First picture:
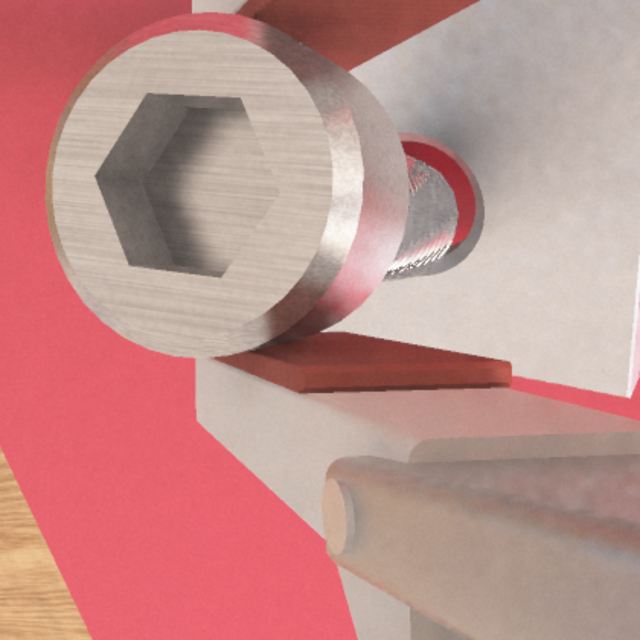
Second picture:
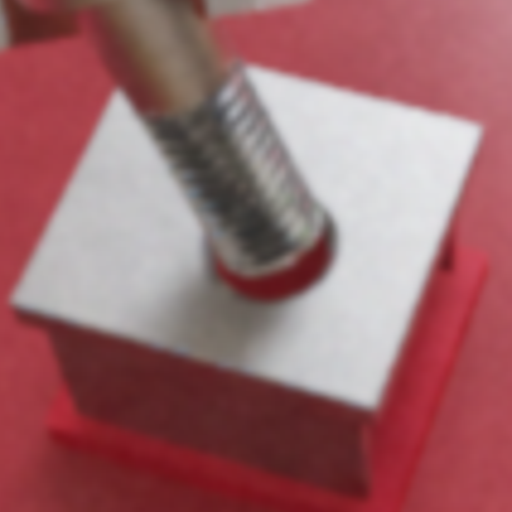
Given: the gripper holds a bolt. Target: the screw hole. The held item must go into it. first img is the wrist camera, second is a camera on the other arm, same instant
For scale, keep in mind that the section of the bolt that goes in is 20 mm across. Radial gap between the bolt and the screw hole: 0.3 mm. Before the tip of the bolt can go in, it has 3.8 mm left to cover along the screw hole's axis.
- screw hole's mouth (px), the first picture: (407, 206)
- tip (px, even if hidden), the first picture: (395, 218)
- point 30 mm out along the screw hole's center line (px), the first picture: (330, 277)
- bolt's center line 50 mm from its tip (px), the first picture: (298, 202)
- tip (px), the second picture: (271, 235)
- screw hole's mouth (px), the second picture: (270, 244)
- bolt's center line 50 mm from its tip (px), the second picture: (143, 10)
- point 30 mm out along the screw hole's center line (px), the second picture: (255, 142)
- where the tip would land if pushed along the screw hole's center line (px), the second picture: (273, 247)
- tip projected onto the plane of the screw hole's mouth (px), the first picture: (404, 209)
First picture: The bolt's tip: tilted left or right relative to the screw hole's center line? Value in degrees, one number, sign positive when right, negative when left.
-4.1
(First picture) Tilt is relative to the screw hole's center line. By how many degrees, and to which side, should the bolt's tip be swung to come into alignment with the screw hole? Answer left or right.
4.1 degrees, right
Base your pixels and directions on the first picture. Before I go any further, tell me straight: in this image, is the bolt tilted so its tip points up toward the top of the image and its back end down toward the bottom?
No
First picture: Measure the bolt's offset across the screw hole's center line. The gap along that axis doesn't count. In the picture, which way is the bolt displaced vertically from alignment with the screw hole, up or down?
Down
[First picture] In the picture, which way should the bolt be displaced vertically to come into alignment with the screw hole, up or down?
Up
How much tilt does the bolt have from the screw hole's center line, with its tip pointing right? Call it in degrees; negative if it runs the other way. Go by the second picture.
+16.9
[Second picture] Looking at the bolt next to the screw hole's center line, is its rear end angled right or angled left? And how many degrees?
left, 16.9°
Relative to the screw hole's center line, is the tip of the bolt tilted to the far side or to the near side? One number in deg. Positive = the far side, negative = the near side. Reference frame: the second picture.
-17.2
